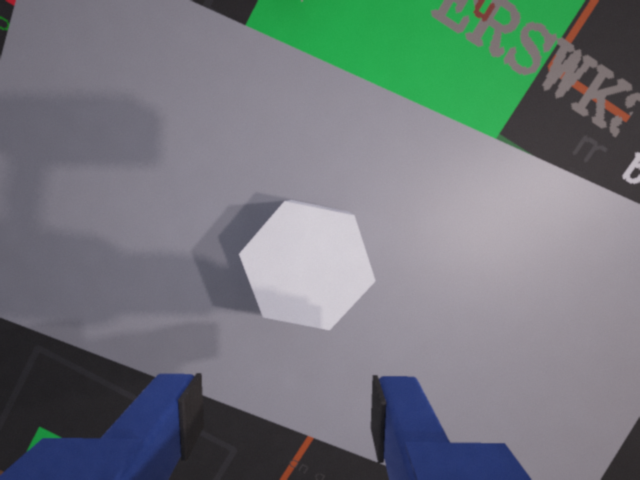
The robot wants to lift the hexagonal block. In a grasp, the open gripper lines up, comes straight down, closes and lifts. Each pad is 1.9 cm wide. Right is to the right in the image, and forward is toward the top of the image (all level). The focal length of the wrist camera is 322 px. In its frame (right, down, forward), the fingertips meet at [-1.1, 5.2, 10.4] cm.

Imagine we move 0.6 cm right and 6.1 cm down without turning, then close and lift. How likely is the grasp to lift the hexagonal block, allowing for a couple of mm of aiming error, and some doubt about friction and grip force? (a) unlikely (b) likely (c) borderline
c

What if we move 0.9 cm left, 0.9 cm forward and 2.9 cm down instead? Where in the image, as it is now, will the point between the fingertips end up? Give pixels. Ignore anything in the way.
[271, 335]

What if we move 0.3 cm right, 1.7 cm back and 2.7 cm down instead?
[302, 396]

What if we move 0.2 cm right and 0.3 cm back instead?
[294, 407]

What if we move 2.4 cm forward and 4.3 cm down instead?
[296, 287]

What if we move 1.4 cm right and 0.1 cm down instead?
[332, 399]

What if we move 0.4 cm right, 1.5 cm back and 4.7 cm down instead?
[306, 367]
